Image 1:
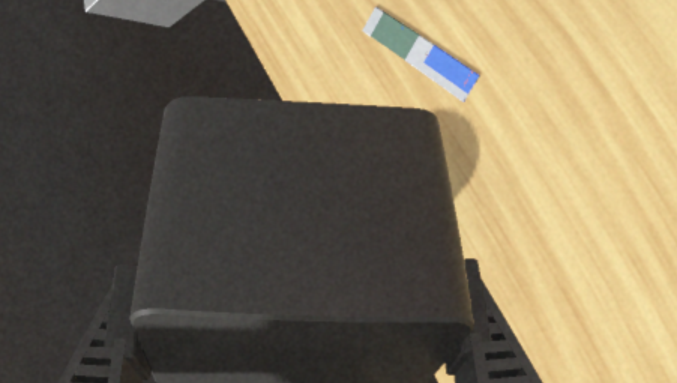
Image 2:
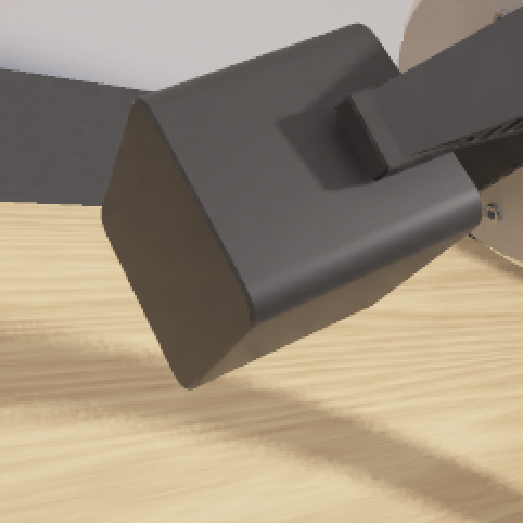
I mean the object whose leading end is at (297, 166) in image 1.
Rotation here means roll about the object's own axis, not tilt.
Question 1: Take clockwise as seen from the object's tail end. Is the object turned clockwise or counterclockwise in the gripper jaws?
Clockwise

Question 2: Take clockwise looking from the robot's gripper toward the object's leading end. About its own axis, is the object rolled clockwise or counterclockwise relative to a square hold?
Clockwise

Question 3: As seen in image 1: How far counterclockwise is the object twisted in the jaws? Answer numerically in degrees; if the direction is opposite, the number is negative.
-5

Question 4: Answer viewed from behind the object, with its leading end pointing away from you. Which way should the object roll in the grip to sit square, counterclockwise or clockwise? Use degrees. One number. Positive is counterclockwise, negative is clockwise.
+5
